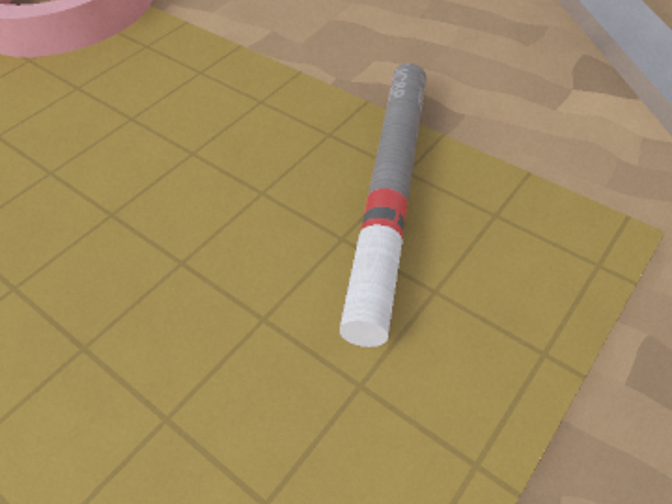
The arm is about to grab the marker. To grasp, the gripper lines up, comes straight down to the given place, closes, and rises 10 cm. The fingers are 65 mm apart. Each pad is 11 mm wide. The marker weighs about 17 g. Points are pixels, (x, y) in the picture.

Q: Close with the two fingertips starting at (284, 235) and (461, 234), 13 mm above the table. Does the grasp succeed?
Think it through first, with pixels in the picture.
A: Way in: clear.
The fingers overlap it by 3 mm from their tips.
They meet a corner or a slope.
That's too steep for friction to hold.
Answer: No
